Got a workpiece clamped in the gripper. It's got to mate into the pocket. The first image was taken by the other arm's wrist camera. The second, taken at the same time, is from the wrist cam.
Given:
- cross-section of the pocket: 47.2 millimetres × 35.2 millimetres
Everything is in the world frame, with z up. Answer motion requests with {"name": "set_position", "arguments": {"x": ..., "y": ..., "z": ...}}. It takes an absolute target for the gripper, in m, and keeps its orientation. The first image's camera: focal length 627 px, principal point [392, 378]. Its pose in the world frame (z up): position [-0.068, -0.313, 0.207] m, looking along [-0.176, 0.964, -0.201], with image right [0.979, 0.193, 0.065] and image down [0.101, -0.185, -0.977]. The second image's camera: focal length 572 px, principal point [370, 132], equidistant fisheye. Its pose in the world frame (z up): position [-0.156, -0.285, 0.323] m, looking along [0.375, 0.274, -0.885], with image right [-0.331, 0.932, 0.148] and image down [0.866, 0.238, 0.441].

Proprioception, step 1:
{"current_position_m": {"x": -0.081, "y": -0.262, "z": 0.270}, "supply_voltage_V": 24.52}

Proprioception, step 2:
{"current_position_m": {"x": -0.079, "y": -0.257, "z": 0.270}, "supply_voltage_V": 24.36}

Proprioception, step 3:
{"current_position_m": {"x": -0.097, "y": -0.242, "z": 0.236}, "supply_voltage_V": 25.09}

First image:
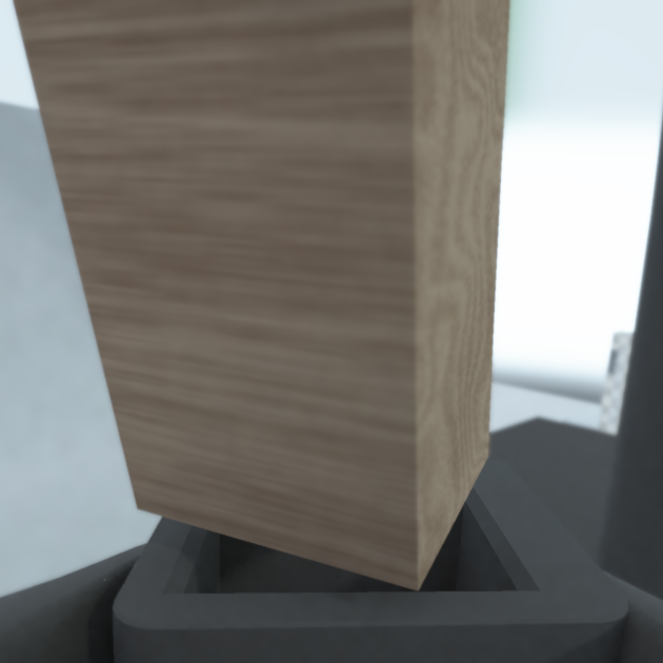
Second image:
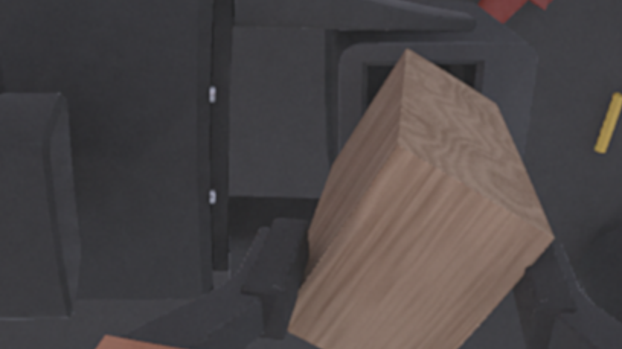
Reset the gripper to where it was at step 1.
{"name": "set_position", "arguments": {"x": -0.081, "y": -0.262, "z": 0.270}}

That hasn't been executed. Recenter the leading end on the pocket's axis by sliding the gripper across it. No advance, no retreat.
{"name": "set_position", "arguments": {"x": -0.094, "y": -0.236, "z": 0.236}}
